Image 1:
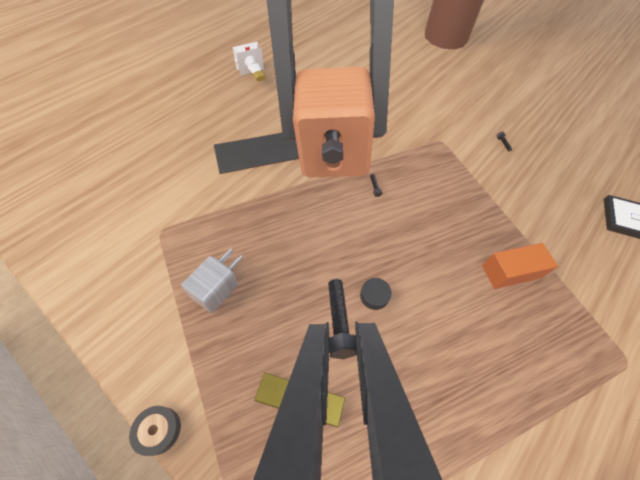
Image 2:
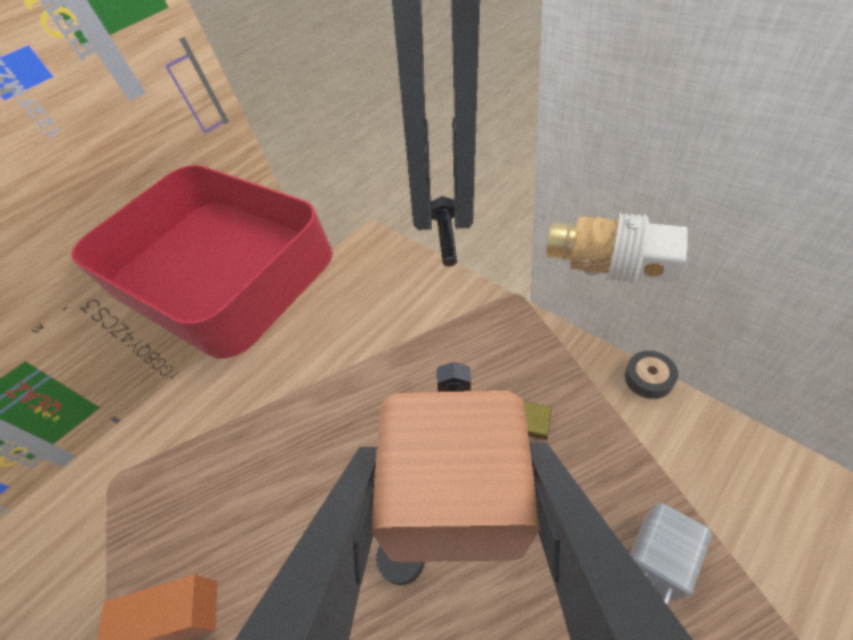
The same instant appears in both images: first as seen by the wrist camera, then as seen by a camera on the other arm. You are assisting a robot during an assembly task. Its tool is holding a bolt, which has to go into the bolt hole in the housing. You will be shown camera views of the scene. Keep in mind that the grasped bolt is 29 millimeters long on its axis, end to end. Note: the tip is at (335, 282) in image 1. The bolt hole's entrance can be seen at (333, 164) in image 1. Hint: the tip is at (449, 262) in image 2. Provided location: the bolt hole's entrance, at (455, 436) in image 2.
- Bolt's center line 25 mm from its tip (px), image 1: (342, 342)
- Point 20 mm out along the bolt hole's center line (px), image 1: (334, 195)
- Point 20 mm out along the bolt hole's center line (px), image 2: (453, 378)
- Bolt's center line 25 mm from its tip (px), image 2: (443, 211)
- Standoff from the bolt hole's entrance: 67.1 mm
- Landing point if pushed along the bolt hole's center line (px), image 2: (455, 430)
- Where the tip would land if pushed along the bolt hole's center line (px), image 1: (332, 157)
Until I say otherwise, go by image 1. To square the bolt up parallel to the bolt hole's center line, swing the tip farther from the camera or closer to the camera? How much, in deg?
Closer, 9 degrees
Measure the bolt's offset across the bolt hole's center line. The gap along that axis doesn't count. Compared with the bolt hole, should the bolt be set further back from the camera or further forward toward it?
Further back
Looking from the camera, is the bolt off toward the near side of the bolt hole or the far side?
Near side
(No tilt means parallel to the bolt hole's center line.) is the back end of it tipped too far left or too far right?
right
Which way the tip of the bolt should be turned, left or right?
It should be turned to the right.
